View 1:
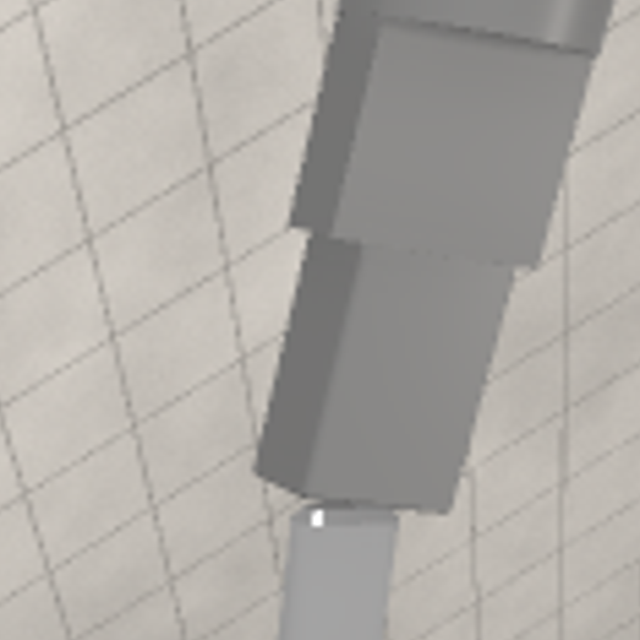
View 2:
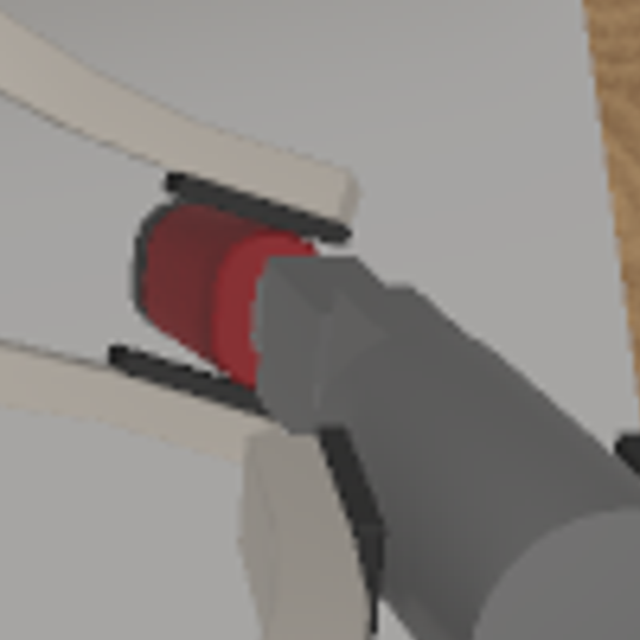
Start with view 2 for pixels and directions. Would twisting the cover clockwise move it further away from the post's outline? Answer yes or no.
No

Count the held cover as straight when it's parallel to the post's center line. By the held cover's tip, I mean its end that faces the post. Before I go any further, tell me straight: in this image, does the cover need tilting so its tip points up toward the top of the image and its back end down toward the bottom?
No

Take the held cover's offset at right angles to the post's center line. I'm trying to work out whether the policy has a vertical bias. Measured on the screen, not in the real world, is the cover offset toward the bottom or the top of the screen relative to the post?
Top

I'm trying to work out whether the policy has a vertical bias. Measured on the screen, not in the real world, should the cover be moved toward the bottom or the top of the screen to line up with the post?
Bottom

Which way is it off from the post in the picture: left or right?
Left

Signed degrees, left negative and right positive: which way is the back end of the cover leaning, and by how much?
+4°
